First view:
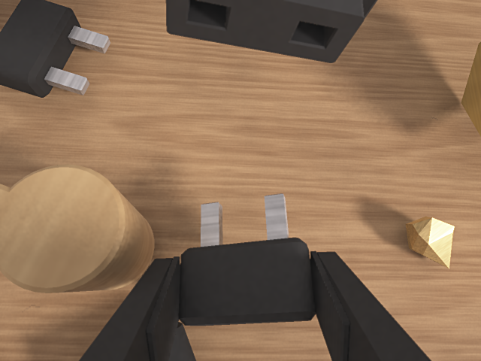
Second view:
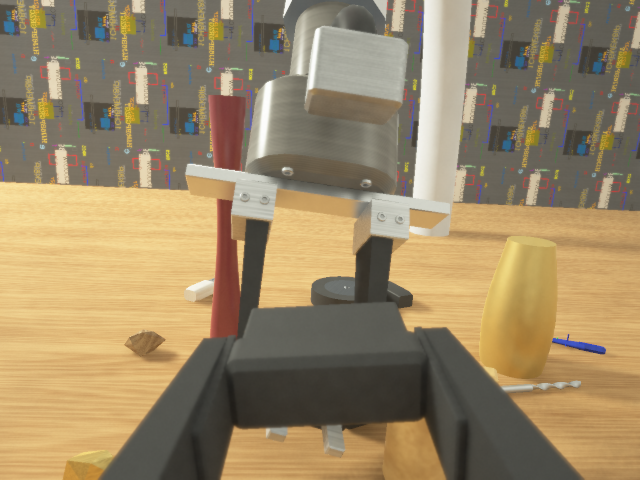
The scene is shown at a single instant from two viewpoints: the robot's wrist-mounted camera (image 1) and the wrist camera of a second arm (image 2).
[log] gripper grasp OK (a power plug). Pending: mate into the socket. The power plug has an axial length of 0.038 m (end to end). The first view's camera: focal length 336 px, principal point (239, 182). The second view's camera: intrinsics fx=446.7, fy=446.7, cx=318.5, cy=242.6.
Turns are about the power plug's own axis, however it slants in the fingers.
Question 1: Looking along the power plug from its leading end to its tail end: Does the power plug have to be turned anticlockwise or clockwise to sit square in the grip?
anticlockwise
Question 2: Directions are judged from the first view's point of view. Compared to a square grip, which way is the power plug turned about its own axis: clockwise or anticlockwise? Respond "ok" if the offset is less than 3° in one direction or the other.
anticlockwise
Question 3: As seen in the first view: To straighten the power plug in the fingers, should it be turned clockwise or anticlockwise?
clockwise
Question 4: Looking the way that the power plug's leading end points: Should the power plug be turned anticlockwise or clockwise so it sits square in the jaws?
clockwise
